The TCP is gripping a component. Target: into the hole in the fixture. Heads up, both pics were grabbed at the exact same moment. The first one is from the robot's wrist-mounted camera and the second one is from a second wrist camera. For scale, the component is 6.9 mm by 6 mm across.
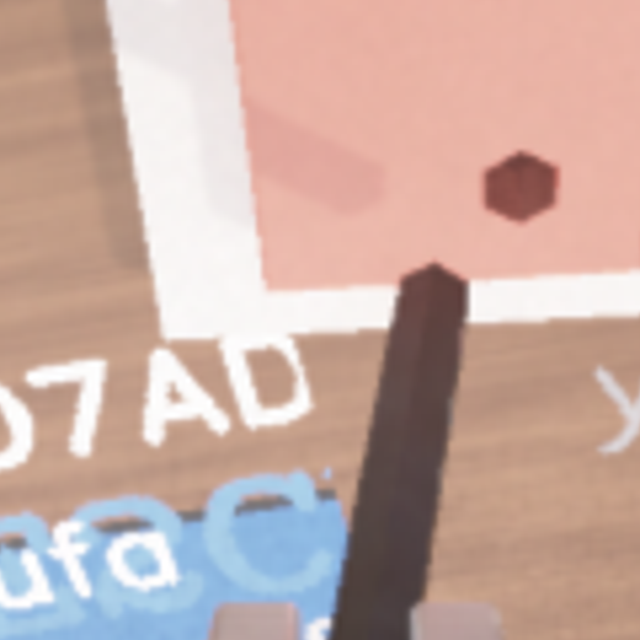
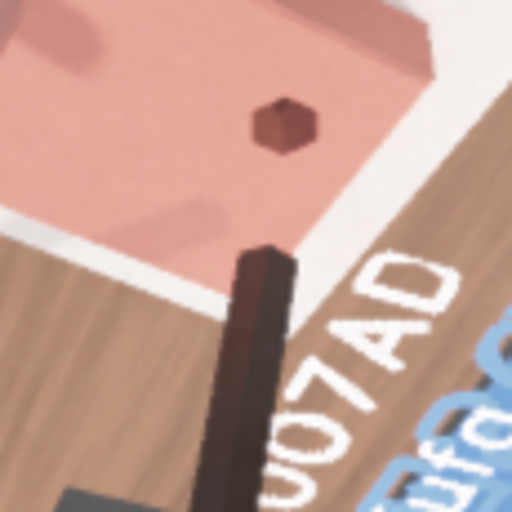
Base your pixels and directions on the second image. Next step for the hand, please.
Tilt the component's rear end 8° right and 2° toward the camera, pivoting on its leading end. Twist it 4° counterclockwise, as seen from its rear end. Shift the component 2.0 mm right and 8.1 mm toward the camera. Then push it straight in.
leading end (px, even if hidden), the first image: (434, 294)
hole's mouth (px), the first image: (521, 187)
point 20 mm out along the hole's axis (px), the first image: (533, 331)
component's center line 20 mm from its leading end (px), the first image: (410, 429)
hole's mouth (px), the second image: (284, 126)
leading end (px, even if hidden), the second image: (268, 264)
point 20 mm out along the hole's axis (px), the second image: (289, 268)
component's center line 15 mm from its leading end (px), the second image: (247, 381)
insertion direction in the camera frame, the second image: [0.02, -0.76, 0.65]
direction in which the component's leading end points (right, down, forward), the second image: [0.17, -0.78, 0.60]
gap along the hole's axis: 10.9 mm
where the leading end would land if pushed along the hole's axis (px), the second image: (266, 190)
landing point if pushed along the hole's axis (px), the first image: (431, 219)
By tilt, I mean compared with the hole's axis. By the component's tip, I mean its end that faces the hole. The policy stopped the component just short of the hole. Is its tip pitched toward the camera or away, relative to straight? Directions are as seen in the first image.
Its tip is pitched away from the camera.
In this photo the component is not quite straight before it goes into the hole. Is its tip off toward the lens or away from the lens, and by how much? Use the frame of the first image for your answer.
Away from the lens, 6°
